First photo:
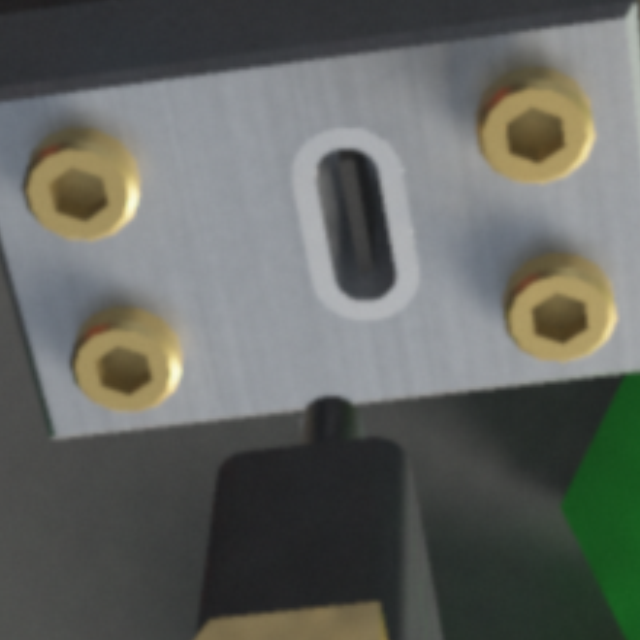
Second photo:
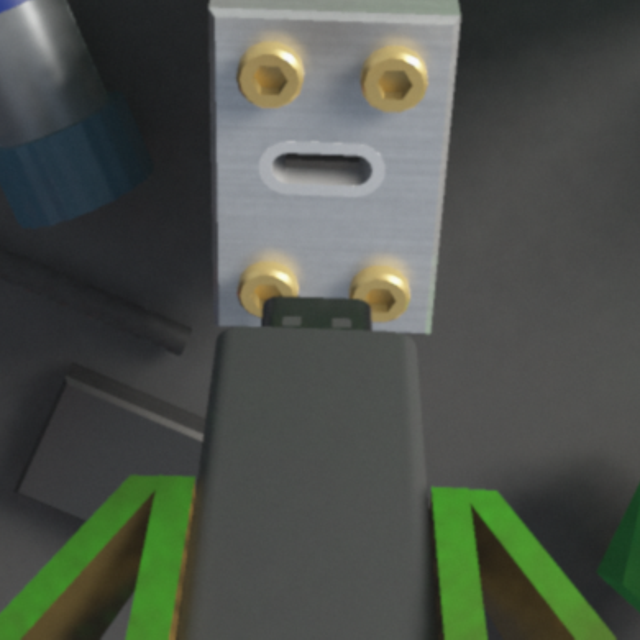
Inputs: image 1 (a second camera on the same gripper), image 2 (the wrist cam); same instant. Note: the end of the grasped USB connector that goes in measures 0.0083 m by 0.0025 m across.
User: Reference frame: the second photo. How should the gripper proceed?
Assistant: It's lined up and straight, so push it straight in.
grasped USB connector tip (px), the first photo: [343, 471]
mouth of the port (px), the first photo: [356, 225]
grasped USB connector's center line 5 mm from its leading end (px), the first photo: [339, 544]
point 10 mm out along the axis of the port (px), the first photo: [350, 334]
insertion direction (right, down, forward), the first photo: [0.04, -0.53, 0.85]
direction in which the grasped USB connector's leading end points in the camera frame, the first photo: [0.04, -0.53, 0.85]
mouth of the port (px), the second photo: [321, 169]
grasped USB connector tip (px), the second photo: [317, 308]
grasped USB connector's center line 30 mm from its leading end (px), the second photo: [307, 630]
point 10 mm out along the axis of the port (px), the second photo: [319, 230]
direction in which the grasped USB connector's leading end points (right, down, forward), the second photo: [0.03, -0.53, 0.85]
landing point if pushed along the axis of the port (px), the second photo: [322, 169]
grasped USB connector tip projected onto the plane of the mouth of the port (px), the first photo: [355, 226]

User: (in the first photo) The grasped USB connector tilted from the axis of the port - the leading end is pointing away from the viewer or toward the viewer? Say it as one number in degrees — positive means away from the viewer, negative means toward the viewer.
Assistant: 0

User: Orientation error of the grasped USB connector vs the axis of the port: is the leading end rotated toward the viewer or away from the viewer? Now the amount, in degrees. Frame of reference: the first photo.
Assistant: 0°
